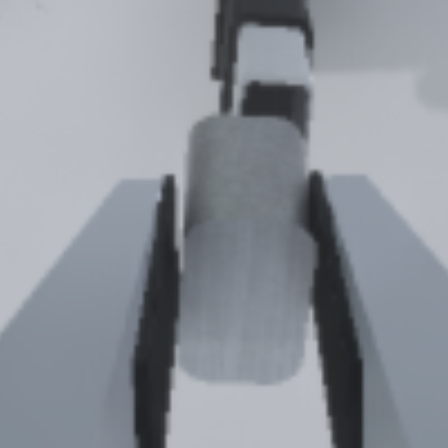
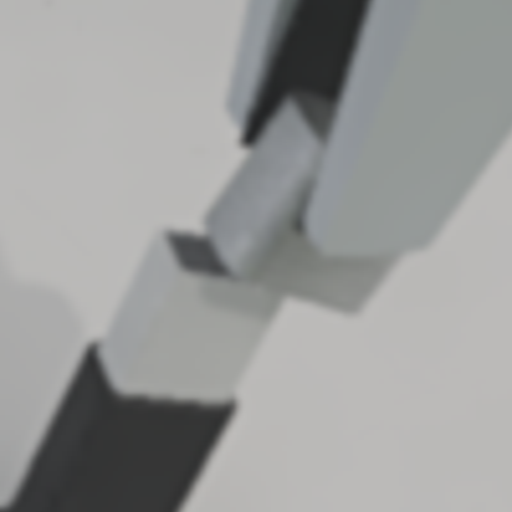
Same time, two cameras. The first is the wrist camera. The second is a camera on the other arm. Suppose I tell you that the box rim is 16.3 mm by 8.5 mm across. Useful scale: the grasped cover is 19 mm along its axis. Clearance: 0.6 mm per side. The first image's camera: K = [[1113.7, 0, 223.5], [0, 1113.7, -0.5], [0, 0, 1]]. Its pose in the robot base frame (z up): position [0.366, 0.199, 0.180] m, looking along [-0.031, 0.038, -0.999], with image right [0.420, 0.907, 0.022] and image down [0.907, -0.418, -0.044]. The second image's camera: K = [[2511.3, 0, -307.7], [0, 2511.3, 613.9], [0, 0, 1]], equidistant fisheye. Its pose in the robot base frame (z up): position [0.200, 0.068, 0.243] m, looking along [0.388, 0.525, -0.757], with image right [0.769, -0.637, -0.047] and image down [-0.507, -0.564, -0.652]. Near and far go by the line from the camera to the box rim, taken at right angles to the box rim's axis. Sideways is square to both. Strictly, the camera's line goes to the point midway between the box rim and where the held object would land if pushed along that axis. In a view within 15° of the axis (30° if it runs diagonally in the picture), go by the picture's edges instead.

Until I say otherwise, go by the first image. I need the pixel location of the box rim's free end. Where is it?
(271,141)
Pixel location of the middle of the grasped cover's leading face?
(241,191)
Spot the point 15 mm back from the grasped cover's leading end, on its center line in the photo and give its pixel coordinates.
(243,277)
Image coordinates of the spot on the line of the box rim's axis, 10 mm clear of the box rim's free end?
(274,177)
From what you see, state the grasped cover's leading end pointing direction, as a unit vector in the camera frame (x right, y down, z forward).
[0.00, -0.44, 0.90]
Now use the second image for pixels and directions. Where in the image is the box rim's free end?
(224,257)
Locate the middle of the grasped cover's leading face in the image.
(281,266)
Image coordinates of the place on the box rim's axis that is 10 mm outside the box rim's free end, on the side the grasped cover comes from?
(258,191)
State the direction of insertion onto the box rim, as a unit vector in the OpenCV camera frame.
[-0.26, 0.67, 0.69]
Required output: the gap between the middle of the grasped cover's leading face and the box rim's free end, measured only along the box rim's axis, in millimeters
2.0 mm
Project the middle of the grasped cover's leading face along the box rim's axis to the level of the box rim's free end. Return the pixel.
(274,279)
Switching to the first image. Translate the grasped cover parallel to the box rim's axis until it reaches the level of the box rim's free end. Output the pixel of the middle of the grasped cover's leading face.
(241,184)
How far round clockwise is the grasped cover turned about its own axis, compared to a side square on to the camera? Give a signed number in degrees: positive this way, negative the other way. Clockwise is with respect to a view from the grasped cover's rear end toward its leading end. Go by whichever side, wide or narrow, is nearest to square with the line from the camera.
+5
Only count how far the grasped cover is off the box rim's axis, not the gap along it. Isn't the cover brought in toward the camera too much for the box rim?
No
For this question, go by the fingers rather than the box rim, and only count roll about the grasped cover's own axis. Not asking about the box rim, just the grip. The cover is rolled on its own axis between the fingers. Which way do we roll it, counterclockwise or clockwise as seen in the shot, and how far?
Counterclockwise, 5°
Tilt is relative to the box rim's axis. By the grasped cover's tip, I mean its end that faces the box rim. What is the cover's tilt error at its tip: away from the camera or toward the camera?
The tip is off by 10° toward the camera.
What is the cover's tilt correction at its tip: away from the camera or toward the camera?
The tip needs 10° away from the camera.
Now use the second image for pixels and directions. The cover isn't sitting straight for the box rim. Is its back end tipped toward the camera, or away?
Away
